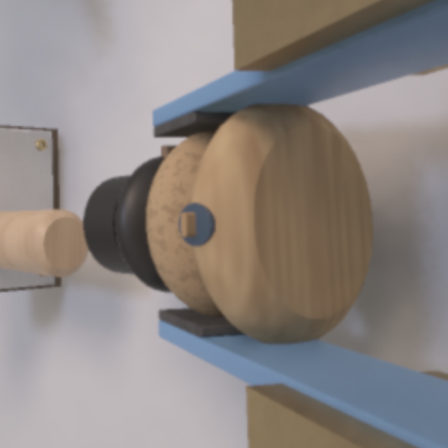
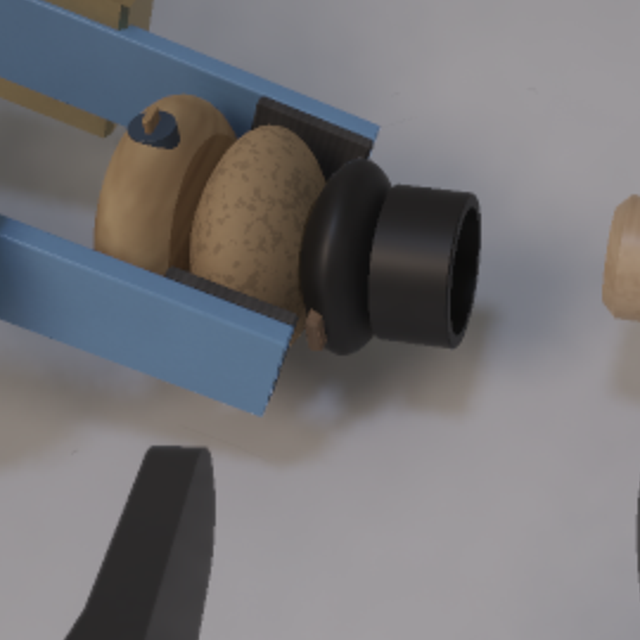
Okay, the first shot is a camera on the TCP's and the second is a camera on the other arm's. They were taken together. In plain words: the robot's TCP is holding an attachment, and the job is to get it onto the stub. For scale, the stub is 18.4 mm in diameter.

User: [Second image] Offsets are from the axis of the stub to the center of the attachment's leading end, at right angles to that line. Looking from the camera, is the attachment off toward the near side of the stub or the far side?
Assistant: Near side
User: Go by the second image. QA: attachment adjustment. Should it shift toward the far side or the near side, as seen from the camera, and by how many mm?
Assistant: Far side, 1.7 mm
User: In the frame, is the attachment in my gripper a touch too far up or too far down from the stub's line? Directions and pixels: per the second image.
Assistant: down
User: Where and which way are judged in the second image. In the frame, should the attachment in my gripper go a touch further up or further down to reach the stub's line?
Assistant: up
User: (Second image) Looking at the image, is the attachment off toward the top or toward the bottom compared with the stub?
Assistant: It's off toward the bottom of the image.
